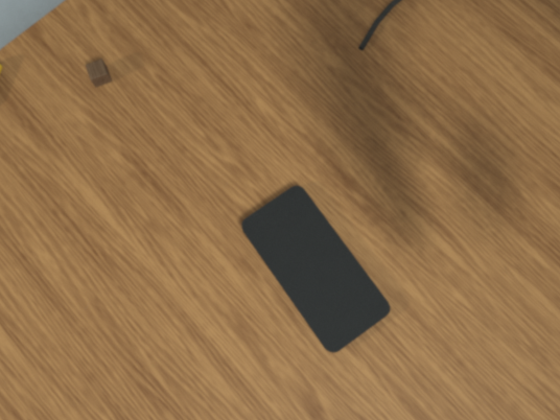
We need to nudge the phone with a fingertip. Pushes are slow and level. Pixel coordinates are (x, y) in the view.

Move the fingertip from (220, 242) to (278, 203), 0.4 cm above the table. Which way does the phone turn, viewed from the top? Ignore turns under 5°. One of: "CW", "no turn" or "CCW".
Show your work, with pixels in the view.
In the view, it goes mostly right.
The center of mass is at (314, 266).
The push's line passes above the center of mass.
Pushing right, above the center of mass, turns it clockwise.
Answer: CW
